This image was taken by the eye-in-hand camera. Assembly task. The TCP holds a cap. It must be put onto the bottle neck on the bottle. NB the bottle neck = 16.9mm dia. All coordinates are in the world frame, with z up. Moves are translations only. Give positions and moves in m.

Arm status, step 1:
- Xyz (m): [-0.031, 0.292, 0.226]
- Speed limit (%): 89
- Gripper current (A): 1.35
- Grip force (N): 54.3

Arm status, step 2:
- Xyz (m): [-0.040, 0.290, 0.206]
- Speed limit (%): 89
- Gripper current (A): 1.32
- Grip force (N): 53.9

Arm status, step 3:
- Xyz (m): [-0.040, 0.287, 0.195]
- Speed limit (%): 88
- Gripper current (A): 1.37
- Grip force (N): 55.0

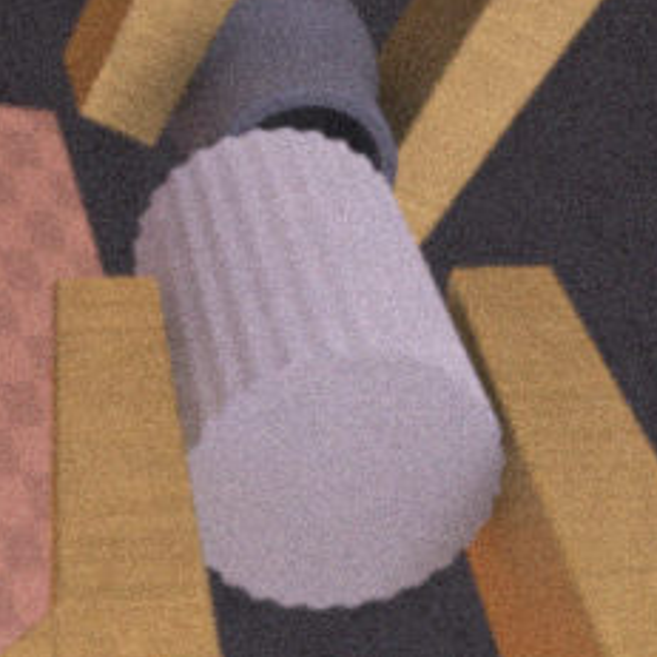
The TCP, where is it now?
[-0.040, 0.287, 0.195]
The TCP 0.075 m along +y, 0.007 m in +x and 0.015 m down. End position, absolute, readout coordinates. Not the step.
[-0.033, 0.362, 0.180]
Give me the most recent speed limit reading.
88%
